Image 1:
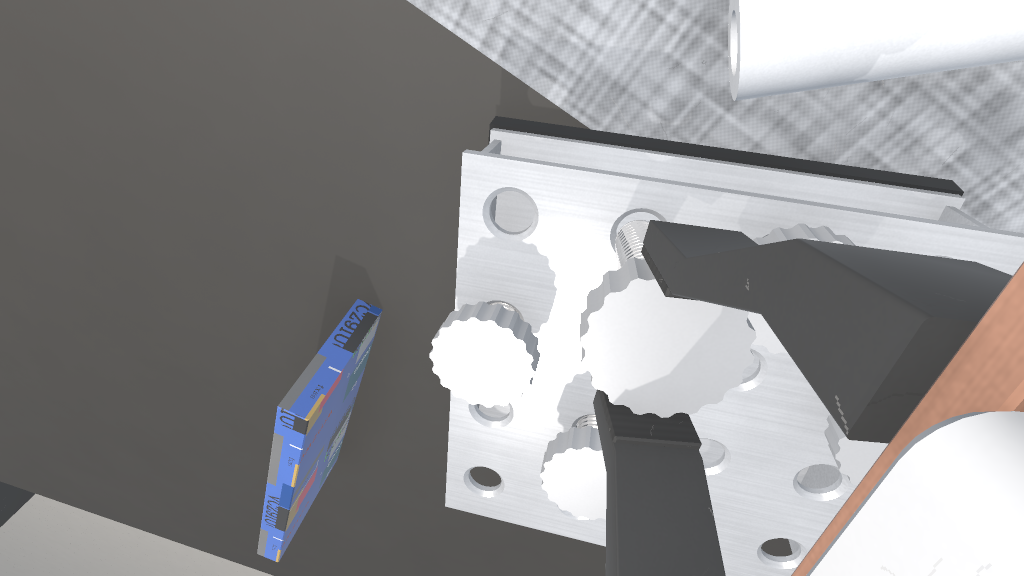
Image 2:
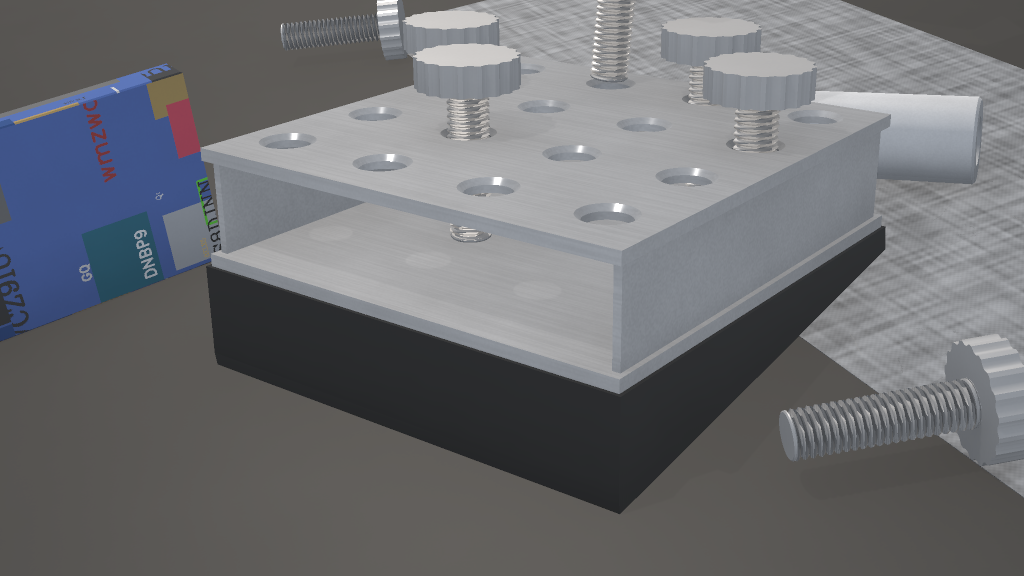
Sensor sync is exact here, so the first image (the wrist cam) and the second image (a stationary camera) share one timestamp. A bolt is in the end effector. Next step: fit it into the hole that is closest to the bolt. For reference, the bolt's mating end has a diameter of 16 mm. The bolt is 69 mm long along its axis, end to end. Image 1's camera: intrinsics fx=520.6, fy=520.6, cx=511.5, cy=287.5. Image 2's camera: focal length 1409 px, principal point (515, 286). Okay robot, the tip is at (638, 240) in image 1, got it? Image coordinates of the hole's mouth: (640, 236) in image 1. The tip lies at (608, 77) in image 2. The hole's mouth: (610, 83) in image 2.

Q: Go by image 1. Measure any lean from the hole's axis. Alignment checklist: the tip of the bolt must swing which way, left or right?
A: right
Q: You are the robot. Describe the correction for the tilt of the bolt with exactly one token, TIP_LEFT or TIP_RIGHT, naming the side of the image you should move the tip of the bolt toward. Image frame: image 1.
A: TIP_RIGHT
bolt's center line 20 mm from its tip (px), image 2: (613, 29)
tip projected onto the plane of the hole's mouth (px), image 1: (638, 238)
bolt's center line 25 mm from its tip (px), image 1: (645, 270)
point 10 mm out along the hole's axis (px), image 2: (611, 59)
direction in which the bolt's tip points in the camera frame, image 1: [0.12, -0.44, 0.89]
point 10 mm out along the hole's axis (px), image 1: (640, 248)
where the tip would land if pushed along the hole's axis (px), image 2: (608, 83)
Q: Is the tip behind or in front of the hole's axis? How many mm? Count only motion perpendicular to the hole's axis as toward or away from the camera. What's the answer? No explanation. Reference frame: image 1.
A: behind, 1 mm
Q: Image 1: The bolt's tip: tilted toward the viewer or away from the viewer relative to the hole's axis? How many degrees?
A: away, 1 deg
